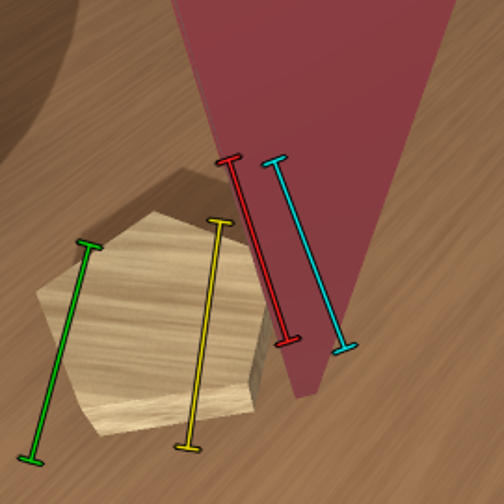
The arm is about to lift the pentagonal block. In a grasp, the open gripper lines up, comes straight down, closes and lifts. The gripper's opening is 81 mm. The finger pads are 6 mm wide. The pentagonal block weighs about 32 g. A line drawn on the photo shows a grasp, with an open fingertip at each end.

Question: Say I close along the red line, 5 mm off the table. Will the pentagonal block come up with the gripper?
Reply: No.
